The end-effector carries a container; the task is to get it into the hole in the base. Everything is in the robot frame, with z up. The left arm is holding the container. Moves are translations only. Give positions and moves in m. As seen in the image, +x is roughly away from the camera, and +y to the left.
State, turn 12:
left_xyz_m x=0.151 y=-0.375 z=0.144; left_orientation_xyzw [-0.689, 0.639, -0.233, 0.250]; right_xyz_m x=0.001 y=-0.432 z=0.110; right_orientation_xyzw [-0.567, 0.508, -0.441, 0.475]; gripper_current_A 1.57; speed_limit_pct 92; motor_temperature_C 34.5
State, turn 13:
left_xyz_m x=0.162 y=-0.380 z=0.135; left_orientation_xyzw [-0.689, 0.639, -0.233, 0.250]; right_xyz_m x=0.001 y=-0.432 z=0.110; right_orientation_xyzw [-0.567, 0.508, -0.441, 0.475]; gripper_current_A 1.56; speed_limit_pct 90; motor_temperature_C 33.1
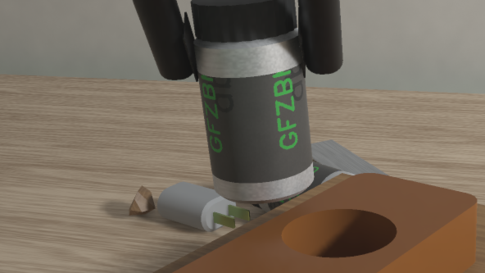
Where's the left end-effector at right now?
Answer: x=0.162 y=-0.380 z=0.135
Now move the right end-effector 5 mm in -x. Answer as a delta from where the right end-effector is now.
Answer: x=-0.005 y=0.000 z=0.000
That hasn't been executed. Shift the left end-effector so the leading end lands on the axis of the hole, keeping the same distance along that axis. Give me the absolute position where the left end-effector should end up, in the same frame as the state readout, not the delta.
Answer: x=0.137 y=-0.410 z=0.135
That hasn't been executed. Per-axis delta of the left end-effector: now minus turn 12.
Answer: x=0.011 y=-0.005 z=-0.009
